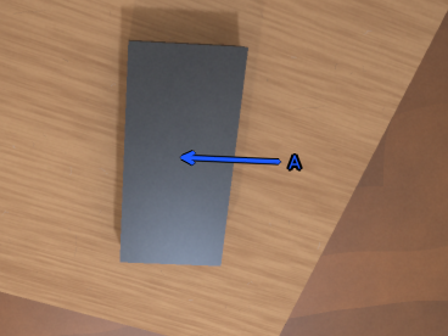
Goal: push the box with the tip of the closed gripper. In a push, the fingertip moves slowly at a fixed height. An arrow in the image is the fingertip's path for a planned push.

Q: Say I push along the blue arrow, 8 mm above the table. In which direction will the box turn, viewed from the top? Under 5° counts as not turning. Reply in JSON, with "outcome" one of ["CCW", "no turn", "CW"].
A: {"outcome": "no turn"}
